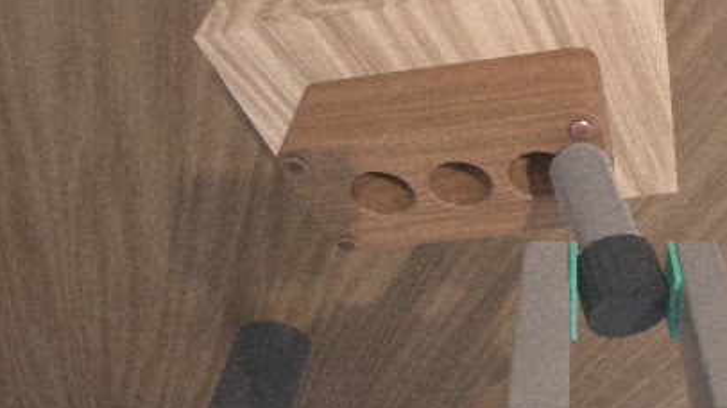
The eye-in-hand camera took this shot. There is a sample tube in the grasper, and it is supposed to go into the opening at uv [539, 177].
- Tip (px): (578, 163)
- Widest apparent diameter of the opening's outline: 64 px
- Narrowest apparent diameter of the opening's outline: 45 px
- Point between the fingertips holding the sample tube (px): (620, 271)
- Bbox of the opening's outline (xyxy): [507, 153, 571, 198]
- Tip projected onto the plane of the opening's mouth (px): (577, 155)
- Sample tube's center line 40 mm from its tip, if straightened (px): (579, 283)
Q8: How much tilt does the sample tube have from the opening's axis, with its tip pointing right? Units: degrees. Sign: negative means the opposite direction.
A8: -13
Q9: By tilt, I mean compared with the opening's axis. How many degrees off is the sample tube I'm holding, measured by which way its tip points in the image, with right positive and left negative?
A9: -13°
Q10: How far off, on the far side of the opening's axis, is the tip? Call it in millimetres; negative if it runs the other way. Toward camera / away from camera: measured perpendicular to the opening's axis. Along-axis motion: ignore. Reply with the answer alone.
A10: -8.9
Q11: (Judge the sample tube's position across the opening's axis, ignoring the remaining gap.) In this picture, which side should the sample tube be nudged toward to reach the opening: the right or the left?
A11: It should be nudged toward the left.
